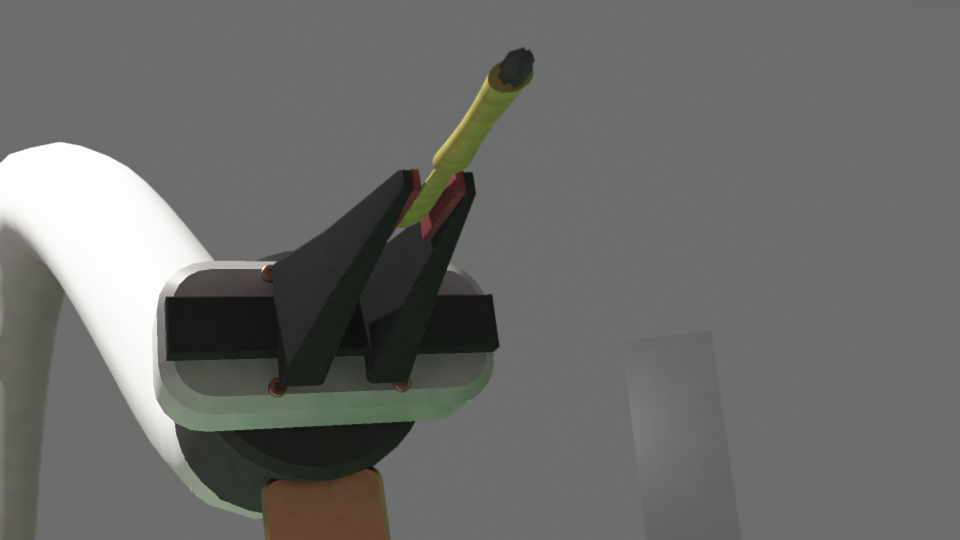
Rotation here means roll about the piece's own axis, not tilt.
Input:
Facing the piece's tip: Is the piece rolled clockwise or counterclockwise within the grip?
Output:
Counterclockwise

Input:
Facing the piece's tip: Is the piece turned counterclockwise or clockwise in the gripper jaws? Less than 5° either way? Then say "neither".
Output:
Counterclockwise

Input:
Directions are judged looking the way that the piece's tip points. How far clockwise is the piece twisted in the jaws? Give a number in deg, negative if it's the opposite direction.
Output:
27
